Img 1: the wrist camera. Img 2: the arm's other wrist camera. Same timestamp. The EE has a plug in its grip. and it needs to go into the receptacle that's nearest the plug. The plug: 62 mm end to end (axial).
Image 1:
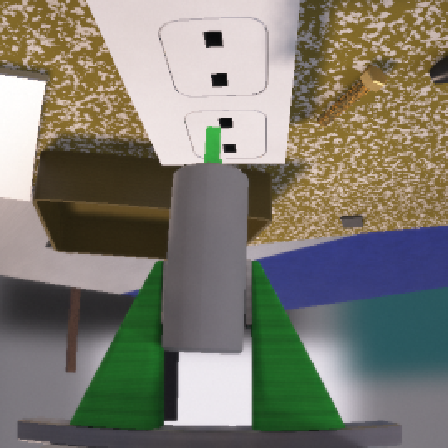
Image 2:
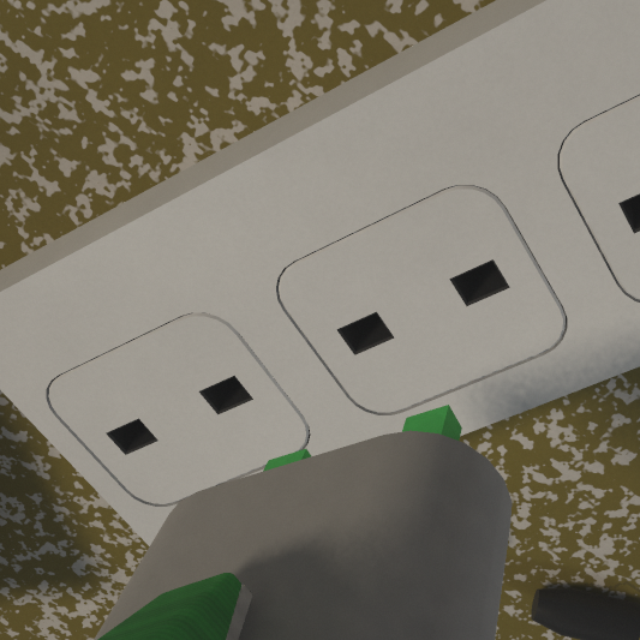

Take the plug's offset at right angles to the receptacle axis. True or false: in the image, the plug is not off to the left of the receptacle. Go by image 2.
False
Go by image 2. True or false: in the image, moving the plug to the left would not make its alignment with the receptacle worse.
False
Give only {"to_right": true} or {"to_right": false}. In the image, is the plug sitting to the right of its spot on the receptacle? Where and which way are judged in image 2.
{"to_right": false}
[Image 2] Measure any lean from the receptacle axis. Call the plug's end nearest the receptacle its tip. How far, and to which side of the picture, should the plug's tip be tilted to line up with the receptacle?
2.8° to the left
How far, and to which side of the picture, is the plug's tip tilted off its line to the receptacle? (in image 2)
2.8° to the right
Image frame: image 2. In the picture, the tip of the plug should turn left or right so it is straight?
left
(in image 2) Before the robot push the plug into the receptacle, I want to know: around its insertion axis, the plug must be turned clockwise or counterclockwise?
Counterclockwise
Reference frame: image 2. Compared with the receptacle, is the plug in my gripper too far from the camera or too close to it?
It's too far from the camera.
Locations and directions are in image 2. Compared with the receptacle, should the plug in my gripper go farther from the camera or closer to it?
It should go closer to the camera.
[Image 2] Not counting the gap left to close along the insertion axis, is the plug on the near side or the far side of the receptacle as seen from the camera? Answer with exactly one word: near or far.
far
